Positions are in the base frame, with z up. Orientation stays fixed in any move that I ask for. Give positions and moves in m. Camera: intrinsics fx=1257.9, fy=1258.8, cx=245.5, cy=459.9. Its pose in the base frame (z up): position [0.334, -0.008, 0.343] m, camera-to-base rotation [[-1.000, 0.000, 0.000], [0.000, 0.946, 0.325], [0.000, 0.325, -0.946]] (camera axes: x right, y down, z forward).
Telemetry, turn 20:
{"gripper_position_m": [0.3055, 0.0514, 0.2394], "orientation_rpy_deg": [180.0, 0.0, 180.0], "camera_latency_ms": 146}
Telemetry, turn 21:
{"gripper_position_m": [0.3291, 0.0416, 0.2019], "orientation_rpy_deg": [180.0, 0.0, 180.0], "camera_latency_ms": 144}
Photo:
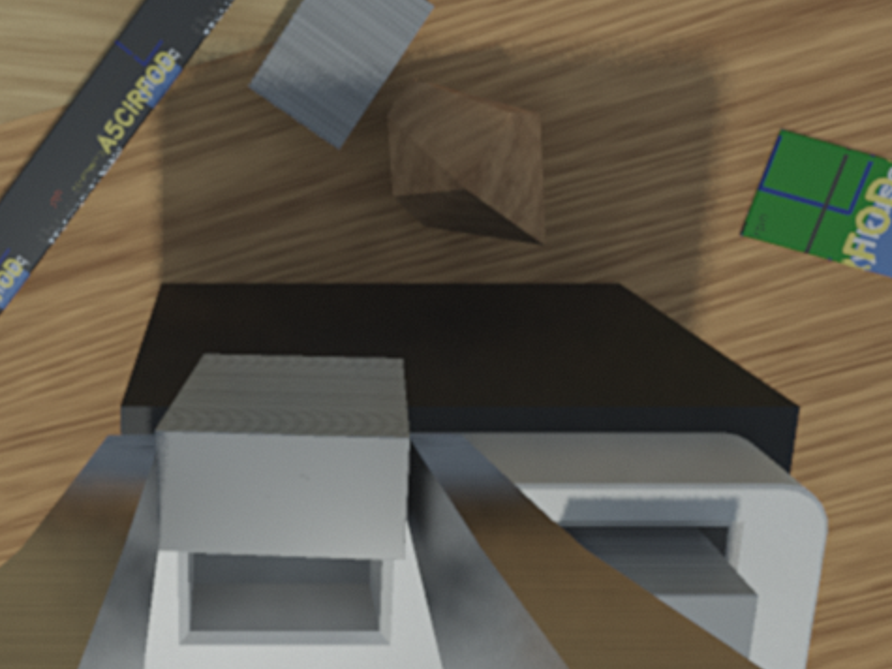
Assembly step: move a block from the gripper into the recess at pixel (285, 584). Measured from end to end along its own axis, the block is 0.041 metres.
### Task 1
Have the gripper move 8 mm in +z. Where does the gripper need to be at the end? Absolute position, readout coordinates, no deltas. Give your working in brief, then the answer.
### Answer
Now at [0.3291, 0.0416, 0.2019]
Move by [0.0000, 0.0000, 0.0080]
x: 0.3291 + 0.0000 = 0.3291
y: 0.0416 + 0.0000 = 0.0416
z: 0.2019 + 0.0080 = 0.2099
=> [0.3291, 0.0416, 0.2099]
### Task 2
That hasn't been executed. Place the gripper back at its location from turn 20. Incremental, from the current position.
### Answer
[-0.0236, 0.0098, 0.0375]
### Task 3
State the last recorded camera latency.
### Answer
144 ms
